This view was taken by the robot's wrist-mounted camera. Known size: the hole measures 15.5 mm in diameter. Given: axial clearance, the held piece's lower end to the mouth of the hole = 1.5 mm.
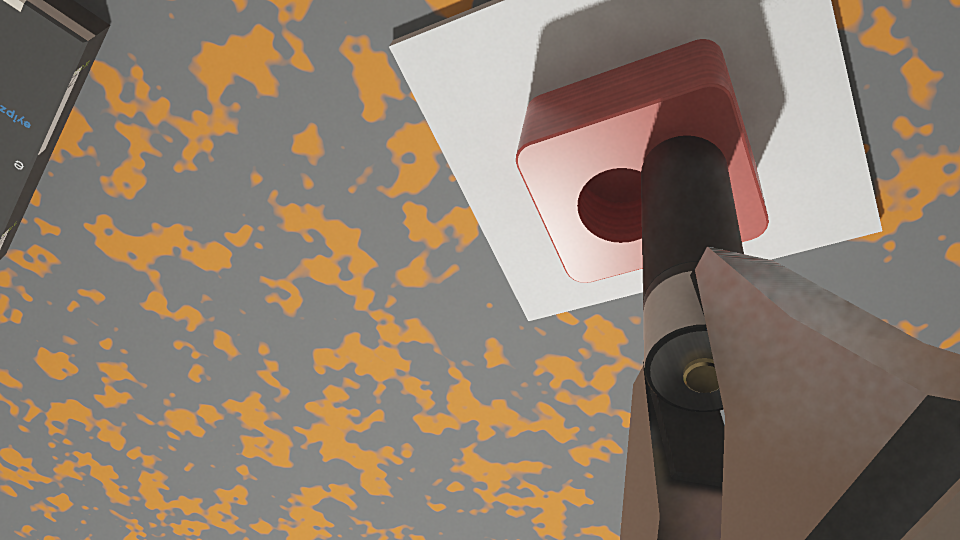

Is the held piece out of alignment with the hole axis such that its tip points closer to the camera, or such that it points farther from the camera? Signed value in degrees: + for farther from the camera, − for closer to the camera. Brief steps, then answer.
If it were straight, the held piece would be seen about 29° from end-on
It's seen about 29° from end-on
Its back end leans 29 - 29 = 0°
=> 0
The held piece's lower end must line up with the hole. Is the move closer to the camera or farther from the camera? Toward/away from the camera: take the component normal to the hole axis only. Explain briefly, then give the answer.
Tip at [683, 172], hole at [621, 206]
Gap along the axis ≈ 1.5 mm
Pushed straight in, it lands at [683, 168]
Its miss has a component of 34.6 px closer to the camera
Scale that way ≈ 5.0 px/mm
Offset = 34.6 / 5.0 = 6.9 mm
=> farther
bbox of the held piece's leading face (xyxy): [641, 134, 727, 209]
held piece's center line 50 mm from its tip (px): [704, 372]
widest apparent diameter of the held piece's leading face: 87 px
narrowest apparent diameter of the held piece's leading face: 74 px
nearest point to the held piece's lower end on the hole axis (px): [621, 210]
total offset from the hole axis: 12.8 mm
